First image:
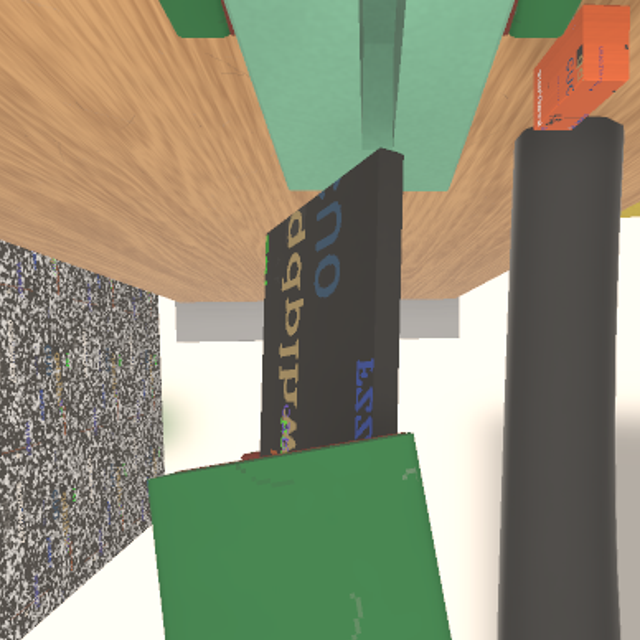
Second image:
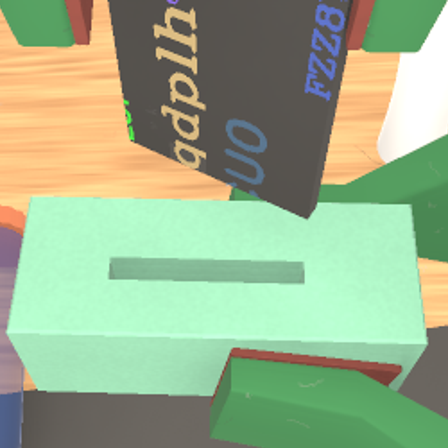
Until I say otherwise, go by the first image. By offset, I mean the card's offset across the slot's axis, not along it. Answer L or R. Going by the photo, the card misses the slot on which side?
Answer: L
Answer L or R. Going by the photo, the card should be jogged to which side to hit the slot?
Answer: R
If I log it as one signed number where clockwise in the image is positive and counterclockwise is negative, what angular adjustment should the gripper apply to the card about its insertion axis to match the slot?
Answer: -30°
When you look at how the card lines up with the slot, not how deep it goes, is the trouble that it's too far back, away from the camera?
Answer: No
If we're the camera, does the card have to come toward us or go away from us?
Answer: away from us
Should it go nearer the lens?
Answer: No
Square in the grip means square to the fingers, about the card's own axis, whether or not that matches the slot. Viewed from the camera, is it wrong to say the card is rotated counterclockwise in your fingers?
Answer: Yes
